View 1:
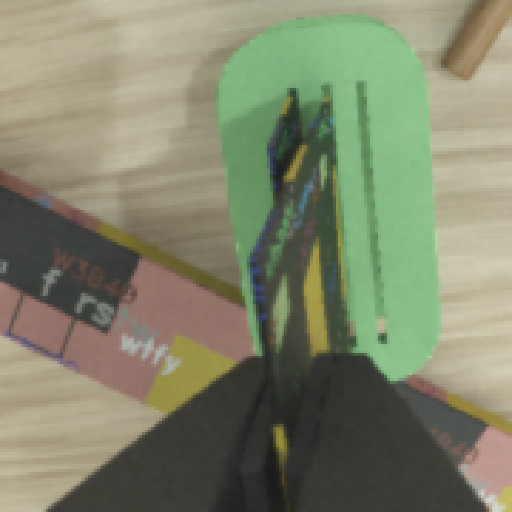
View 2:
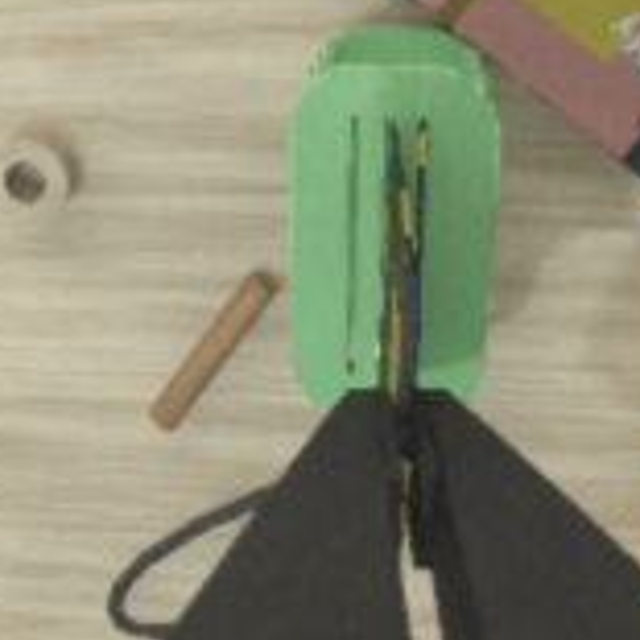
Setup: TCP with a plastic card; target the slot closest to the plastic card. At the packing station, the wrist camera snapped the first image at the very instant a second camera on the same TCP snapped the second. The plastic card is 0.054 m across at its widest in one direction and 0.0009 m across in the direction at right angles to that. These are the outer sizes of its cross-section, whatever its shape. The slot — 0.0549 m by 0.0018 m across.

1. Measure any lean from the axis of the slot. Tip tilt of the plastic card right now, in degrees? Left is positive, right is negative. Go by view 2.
+4°

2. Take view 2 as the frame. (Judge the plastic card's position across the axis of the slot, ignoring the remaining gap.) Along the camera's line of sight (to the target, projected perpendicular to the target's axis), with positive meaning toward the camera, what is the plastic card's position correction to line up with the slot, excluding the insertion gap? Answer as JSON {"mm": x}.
{"mm": -1.6}
